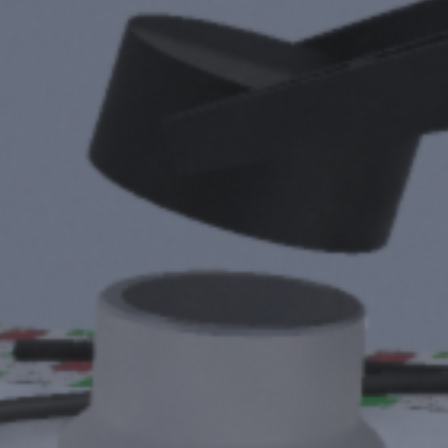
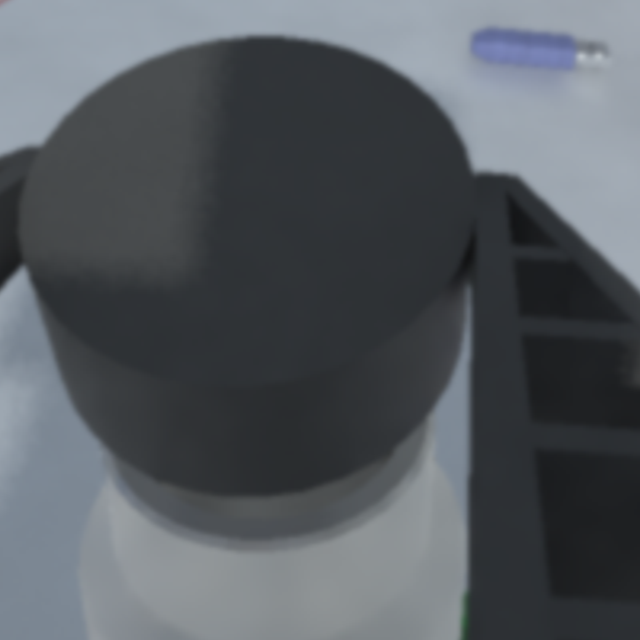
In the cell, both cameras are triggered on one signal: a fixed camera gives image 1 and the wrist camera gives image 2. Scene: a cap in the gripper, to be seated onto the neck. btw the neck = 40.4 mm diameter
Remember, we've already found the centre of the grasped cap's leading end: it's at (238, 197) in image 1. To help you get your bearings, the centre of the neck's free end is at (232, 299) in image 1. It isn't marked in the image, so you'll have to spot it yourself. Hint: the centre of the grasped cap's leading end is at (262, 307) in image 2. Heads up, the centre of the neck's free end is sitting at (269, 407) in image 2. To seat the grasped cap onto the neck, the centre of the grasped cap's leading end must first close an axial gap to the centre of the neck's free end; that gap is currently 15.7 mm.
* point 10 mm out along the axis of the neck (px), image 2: (266, 345)
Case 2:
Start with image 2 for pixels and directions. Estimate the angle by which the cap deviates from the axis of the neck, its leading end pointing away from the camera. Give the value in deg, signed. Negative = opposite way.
13
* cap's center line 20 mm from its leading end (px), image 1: (277, 72)
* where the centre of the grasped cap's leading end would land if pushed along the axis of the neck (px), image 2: (266, 407)
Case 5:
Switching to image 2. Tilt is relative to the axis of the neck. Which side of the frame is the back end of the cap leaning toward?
Left
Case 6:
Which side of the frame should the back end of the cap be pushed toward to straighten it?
Right
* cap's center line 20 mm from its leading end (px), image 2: (250, 194)
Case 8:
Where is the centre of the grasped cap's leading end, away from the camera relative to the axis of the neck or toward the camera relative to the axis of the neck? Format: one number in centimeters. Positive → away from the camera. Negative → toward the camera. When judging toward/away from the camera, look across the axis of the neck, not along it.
0.00
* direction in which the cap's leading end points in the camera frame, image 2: [0.00, 0.72, 0.69]
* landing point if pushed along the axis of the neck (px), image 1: (232, 299)
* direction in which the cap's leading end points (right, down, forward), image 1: [-0.31, 0.94, 0.14]
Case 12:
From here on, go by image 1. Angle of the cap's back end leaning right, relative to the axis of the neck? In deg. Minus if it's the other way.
13
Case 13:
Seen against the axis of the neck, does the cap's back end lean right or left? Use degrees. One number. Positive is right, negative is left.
13
